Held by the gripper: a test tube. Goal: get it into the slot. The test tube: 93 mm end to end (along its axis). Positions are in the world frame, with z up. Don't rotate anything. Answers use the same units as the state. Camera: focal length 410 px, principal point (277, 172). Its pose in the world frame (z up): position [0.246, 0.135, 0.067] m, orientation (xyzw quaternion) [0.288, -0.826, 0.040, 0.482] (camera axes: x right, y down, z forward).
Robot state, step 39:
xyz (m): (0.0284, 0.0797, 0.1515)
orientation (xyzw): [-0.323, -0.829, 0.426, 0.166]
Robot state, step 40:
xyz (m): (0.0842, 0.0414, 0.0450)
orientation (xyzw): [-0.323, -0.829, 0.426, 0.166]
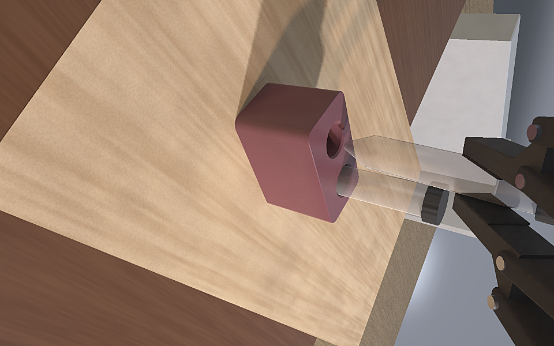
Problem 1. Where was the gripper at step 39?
(0.0284, 0.0797, 0.1515)

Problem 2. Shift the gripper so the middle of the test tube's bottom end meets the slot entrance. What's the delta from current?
(0.0049, 0.0009, -0.0040)
